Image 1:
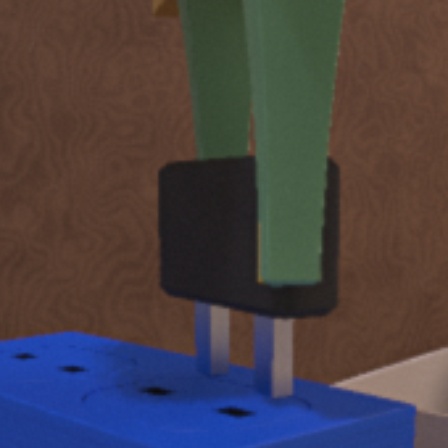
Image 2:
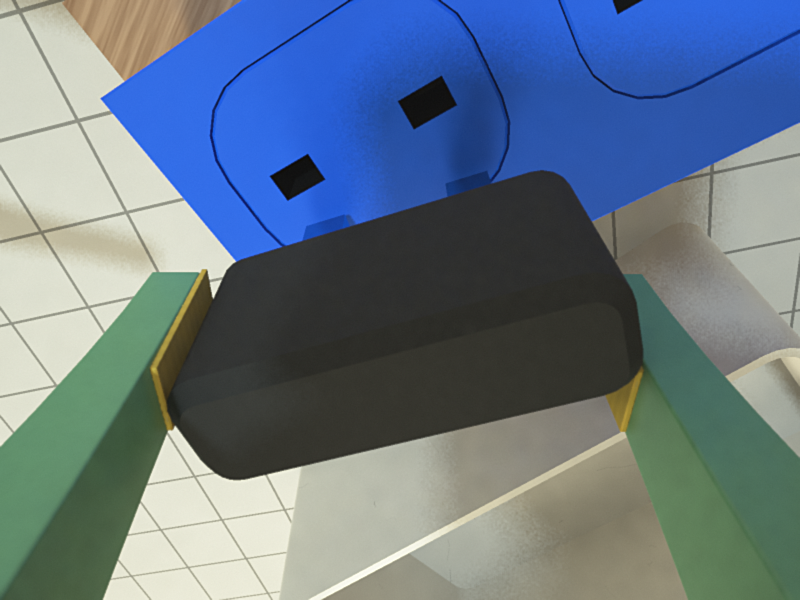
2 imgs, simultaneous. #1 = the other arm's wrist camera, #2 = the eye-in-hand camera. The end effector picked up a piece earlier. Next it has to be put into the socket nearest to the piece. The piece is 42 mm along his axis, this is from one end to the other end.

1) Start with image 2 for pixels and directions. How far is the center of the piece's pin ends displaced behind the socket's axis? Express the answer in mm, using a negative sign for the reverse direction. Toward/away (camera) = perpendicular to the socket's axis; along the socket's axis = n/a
9.5
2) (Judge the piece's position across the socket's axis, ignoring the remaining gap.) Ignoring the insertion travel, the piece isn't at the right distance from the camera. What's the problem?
It's too far from the camera.
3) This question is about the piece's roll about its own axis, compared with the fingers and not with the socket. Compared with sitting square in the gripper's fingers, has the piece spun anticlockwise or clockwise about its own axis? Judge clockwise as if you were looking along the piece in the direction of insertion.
Anticlockwise
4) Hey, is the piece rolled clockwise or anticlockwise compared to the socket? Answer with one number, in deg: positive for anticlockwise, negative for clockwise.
-12
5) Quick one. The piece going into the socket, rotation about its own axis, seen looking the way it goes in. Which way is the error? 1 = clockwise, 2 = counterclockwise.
1
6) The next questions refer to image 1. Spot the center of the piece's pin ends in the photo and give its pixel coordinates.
(240, 384)
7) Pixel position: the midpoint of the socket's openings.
(193, 401)
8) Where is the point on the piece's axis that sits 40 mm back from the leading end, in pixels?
(241, 170)
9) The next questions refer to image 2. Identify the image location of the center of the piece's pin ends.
(398, 209)
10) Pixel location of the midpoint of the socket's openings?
(360, 141)
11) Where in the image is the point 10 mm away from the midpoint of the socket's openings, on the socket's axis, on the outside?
(356, 167)
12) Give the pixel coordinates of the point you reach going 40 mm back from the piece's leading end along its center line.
(398, 386)
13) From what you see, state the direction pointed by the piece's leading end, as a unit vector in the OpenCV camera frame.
[0.00, -0.55, 0.84]
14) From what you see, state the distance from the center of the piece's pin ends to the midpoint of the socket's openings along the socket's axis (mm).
1.5 mm
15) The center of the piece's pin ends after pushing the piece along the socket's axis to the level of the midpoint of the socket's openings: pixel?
(398, 205)
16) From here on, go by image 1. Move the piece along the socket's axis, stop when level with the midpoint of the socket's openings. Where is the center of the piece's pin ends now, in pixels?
(240, 392)
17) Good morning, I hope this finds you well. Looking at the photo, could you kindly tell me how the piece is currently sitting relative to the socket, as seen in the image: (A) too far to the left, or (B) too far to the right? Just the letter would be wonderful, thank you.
B
